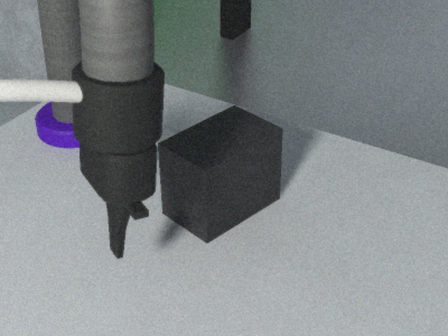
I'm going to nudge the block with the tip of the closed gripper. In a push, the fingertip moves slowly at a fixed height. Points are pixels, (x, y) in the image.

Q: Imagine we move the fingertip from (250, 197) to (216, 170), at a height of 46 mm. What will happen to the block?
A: It slides, and turns clockwise by about 15° (seen from above).
